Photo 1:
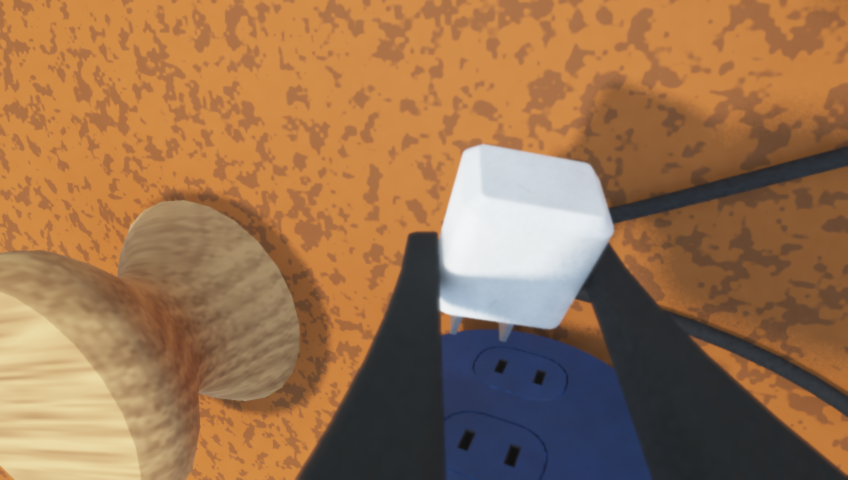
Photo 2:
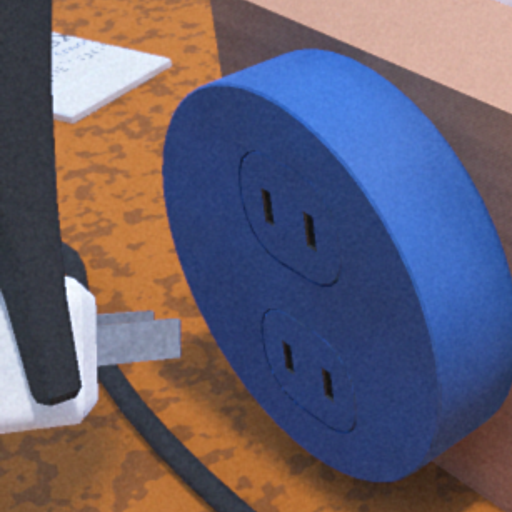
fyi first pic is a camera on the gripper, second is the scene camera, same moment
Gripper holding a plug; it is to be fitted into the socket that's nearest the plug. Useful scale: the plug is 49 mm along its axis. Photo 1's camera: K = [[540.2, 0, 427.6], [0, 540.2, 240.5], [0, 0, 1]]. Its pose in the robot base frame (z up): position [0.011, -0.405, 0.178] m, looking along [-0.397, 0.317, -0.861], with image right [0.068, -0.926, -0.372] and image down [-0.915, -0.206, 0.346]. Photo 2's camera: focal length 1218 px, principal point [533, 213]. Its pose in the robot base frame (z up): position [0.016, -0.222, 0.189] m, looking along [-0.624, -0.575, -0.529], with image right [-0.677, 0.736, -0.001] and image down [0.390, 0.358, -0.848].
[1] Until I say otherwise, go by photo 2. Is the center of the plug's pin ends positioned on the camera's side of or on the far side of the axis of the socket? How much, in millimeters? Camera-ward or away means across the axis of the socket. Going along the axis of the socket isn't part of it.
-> camera's side, 3.9 mm
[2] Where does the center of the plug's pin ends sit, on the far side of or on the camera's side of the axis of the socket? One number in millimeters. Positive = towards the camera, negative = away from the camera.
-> +3.9
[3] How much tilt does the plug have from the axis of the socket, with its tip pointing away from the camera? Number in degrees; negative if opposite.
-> -1
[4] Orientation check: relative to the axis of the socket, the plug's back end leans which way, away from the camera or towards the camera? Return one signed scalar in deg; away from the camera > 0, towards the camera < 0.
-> +1
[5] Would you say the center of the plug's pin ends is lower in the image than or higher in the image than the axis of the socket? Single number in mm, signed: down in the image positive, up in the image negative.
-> +8.2
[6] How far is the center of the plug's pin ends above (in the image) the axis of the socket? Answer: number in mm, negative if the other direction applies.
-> -8.2
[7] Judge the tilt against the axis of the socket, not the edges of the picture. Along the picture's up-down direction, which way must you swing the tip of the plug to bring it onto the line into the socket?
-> Upward
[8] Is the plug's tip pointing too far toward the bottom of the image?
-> Yes
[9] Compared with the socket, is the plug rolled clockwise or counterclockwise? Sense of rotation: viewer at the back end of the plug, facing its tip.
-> counterclockwise
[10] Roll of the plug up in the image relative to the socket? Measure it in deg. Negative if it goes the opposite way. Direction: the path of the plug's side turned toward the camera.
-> +22
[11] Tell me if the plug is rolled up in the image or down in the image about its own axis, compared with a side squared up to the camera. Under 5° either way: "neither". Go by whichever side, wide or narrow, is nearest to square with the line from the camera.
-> down
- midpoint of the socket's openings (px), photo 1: [489, 447]
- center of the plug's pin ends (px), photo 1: [477, 328]
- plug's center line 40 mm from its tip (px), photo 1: [526, 212]
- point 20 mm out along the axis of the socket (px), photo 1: [498, 386]
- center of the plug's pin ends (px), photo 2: [166, 333]
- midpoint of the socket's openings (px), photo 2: [288, 219]
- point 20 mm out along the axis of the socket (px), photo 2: [197, 263]
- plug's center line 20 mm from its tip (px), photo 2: [42, 344]
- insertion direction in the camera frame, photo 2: [0.68, -0.39, 0.62]
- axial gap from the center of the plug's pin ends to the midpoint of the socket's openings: 32.4 mm
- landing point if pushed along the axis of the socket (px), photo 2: [318, 254]
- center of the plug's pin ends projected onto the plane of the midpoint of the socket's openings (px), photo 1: [465, 427]
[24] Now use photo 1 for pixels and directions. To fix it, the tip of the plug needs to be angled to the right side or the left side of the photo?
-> It needs to be angled to the right side.
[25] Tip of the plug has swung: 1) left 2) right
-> 1
